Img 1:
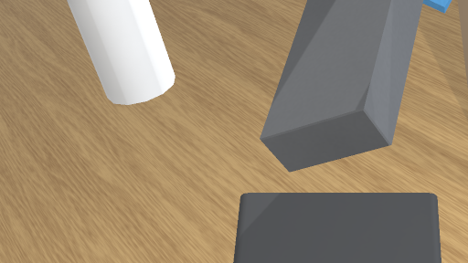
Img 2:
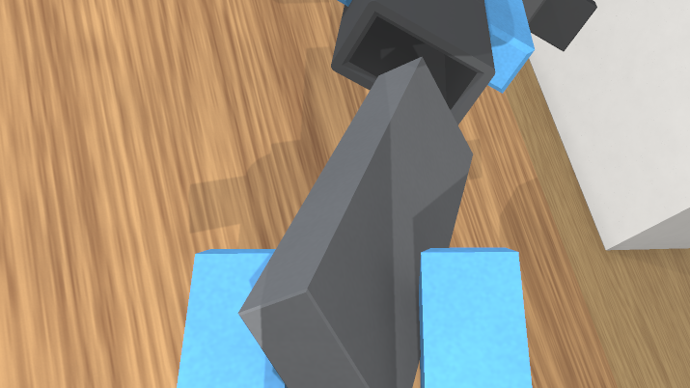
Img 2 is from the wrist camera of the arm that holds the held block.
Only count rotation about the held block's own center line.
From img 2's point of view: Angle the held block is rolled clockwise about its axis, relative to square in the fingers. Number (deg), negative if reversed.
-28
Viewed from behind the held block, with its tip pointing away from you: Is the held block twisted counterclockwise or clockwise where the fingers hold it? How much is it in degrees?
28 degrees counterclockwise
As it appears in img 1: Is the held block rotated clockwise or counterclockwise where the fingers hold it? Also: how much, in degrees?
28 degrees clockwise
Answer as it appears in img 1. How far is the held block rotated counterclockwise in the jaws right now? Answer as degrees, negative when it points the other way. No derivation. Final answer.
-28
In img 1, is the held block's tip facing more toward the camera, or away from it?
Toward
